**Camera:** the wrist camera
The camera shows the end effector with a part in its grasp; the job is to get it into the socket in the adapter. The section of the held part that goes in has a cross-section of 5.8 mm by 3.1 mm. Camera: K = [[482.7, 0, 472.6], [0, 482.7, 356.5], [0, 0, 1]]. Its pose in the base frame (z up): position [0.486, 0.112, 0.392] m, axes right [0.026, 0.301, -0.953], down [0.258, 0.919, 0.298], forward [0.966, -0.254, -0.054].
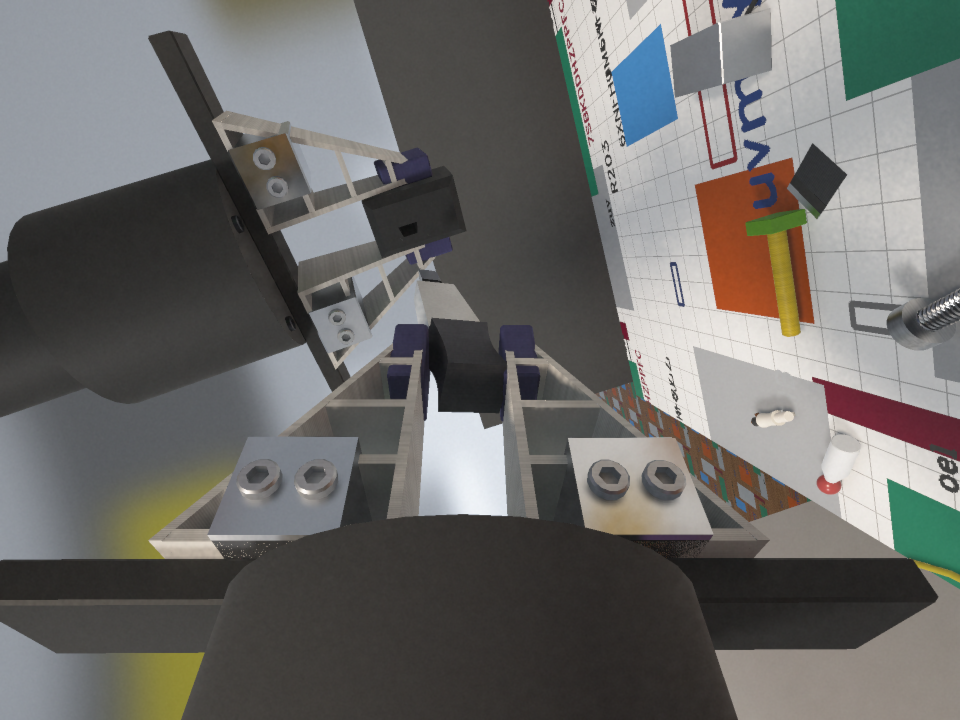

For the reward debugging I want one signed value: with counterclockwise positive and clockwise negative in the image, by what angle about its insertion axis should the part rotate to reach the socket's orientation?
26°
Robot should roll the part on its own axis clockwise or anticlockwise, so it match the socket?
anticlockwise
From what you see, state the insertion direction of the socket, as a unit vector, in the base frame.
[0.65, -0.76, 0.03]
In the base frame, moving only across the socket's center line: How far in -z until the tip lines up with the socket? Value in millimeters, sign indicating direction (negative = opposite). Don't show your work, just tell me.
-0.5
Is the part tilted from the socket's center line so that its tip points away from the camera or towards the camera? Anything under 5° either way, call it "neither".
neither
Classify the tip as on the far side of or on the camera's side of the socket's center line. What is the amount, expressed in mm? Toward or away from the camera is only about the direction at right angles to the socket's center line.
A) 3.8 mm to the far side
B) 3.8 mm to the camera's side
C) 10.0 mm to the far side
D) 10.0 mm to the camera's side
C
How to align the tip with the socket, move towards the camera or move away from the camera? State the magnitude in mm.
towards, 10.0 mm
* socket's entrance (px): (409, 229)
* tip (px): (425, 271)
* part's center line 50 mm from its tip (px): (458, 349)
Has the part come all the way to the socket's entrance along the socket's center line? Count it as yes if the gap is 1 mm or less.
no
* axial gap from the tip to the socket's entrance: 13.2 mm
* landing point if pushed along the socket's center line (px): (419, 257)
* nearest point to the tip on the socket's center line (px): (414, 243)
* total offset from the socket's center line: 10.0 mm
